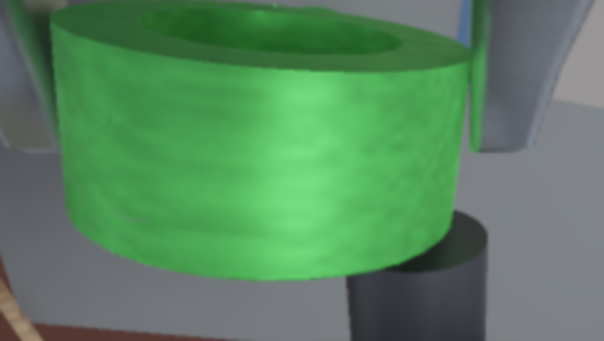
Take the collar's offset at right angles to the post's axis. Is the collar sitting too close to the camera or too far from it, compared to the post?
Too far
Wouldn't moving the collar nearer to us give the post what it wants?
Yes
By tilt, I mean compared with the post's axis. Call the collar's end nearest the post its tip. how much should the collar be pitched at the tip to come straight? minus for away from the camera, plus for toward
-4°
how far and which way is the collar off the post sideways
13 mm left
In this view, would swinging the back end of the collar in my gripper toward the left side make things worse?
No
